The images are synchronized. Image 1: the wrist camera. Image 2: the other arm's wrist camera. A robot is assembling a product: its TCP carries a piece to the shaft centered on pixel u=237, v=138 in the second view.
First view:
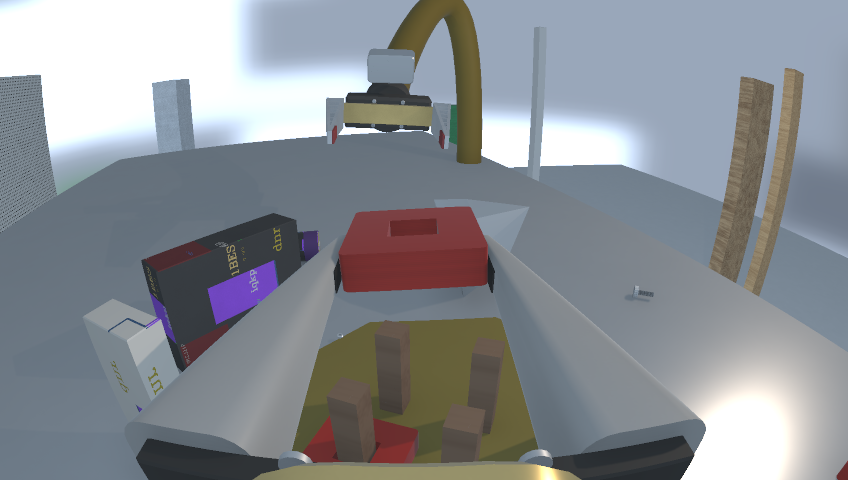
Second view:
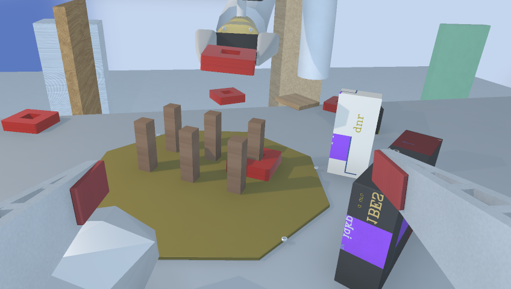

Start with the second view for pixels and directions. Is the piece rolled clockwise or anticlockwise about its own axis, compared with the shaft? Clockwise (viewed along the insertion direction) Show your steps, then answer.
Across its bottom, its midline runs from (204, 63) to (254, 69)
Matched to the shaft, that would run from (206, 61) to (253, 71)
So it's rolled about 19° anticlockwise
=> Anticlockwise
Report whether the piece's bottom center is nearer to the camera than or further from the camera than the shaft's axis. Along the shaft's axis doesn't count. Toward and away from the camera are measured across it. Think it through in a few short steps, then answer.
The second view: bottom at (229, 66), shaft at (237, 138)
The first view: bottom at (415, 261), shaft at (392, 329)
Let g be the gap along the axis, d the offset away from the second view's camera, and s the offset to the right in the second view
s ≈ -9.9 mm
In the second view it looks 72.8 mm out along the axis: 0.91 g + 0.41 d + 0.01 s = 72.8
In the first view it looks 26.9 mm out along the axis: 0.83 g - 0.56 d = 26.9
Solving: g = 61.0 mm, d = 42.4 mm
=> Further
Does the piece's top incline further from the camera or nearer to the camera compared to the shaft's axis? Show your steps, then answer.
If it were straight, the piece would be seen about 77° from end-on
It's seen about 75° from end-on
Its top leans 77 - 75 = 2° nearer to the camera, so its bottom points further from the camera
=> Nearer
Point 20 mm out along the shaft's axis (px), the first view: (391, 298)
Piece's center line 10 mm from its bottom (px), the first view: (413, 237)
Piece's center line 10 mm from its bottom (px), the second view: (230, 56)
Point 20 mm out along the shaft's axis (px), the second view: (238, 119)
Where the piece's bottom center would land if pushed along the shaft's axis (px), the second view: (228, 122)
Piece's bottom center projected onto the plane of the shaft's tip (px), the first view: (415, 377)
